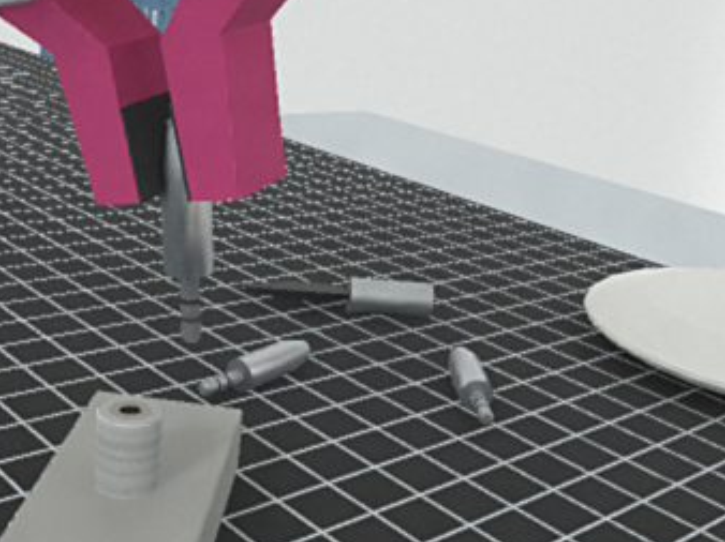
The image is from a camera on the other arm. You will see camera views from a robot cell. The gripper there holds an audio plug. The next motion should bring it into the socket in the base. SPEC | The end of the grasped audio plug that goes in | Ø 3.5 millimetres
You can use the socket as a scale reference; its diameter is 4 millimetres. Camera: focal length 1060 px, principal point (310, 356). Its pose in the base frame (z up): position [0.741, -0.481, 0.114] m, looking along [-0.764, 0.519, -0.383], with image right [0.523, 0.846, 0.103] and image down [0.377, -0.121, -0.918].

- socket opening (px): (130, 410)
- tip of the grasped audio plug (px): (191, 339)
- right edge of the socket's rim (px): (141, 410)
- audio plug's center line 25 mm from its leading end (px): (186, 210)
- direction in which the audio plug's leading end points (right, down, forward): [-0.02, 0.89, 0.46]
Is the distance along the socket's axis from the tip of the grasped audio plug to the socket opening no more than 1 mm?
no
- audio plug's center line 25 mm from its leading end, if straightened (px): (200, 207)
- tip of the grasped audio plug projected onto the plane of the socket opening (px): (187, 396)
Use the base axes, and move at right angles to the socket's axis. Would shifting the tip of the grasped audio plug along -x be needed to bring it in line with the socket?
no
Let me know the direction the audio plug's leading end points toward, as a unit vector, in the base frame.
[-0.02, 0.11, -0.99]
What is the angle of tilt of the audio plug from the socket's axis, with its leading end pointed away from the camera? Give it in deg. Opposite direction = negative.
4
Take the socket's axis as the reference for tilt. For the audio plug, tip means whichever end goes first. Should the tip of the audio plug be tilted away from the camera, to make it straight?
No
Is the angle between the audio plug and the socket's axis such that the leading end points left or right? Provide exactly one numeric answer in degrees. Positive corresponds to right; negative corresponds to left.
5
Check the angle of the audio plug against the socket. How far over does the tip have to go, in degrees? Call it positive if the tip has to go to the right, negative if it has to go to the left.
-5°
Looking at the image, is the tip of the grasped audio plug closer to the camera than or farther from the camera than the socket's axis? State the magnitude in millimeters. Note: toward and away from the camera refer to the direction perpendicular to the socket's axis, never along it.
farther, 7.0 mm
